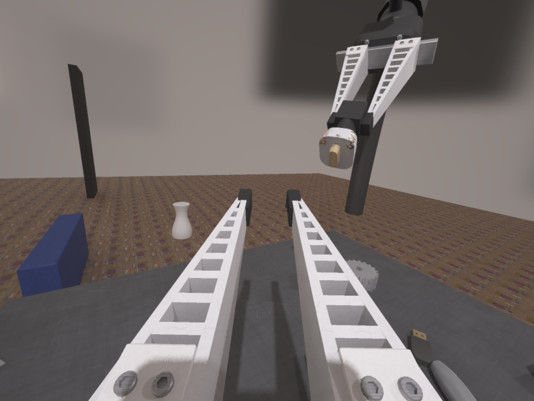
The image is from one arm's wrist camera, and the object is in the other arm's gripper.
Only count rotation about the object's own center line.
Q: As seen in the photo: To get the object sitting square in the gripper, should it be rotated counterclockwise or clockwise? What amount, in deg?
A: counterclockwise, 6°
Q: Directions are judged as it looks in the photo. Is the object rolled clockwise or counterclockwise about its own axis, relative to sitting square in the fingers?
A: clockwise
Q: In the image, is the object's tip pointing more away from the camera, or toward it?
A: toward
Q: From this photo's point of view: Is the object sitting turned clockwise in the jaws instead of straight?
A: yes
